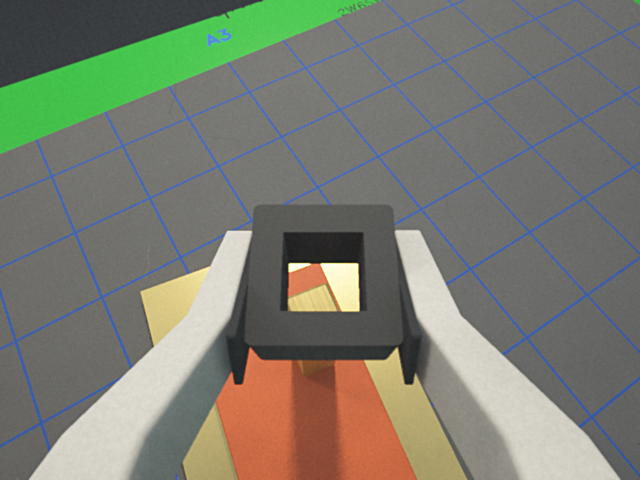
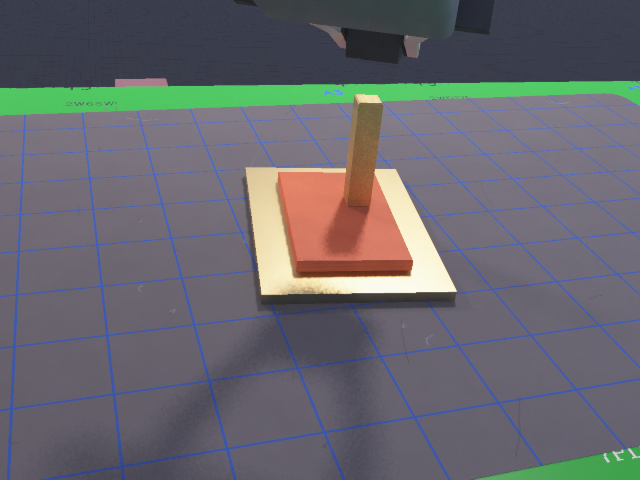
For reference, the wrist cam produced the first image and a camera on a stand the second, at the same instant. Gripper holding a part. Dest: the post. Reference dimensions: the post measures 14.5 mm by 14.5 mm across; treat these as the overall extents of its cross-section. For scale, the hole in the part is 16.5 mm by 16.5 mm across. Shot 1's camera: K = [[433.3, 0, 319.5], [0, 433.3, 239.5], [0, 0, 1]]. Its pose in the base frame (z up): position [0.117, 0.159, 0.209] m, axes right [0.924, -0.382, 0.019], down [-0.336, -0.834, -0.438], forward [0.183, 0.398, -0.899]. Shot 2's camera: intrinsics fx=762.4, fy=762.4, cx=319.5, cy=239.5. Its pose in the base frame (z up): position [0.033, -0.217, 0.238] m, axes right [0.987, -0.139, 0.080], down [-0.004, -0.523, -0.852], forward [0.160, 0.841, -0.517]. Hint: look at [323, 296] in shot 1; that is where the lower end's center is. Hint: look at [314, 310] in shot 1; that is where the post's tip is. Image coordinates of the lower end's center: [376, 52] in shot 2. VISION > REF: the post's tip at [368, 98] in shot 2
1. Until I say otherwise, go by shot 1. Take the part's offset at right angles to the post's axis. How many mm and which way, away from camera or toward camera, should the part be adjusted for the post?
5.3 mm away from the camera.

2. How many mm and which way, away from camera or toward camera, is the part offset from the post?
5.3 mm toward the camera.

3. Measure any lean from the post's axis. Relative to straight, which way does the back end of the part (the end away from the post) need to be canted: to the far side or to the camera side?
Far side

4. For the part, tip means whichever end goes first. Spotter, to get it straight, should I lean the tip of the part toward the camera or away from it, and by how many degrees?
Toward the camera, 2.0°

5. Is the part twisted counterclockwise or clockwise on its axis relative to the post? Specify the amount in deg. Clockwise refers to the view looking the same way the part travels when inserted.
clockwise, 22.6°

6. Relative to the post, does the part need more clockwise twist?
No.

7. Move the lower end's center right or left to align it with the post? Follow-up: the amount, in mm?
left, 2.3 mm

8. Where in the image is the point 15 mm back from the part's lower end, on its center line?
[323, 275]

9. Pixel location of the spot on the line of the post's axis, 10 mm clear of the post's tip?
[314, 300]

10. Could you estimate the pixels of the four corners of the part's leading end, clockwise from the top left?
[264, 239], [382, 239], [389, 360], [257, 360]

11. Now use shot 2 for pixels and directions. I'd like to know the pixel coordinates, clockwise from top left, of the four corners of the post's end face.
[356, 94], [377, 95], [381, 103], [360, 102]

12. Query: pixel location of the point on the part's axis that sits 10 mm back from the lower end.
[378, 34]

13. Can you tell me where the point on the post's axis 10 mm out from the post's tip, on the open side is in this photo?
[370, 82]

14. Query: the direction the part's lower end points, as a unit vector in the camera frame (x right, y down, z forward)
[-0.05, 0.84, 0.54]

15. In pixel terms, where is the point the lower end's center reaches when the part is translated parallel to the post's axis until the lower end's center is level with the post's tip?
[370, 102]

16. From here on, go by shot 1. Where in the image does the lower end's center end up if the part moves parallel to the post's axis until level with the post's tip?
[320, 328]

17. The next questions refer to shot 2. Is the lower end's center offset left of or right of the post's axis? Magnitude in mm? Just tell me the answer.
right, 1.2 mm

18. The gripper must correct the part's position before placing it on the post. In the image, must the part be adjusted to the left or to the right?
To the left

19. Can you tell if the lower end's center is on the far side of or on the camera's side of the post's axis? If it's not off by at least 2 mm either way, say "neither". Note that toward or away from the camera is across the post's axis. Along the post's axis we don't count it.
camera's side

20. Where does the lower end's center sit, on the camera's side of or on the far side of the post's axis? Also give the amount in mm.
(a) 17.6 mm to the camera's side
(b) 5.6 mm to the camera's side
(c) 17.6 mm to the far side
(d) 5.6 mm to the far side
b

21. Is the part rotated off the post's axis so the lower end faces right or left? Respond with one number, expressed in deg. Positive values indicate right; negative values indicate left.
1.8

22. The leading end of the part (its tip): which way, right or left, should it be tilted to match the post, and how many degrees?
Left, 1.8°
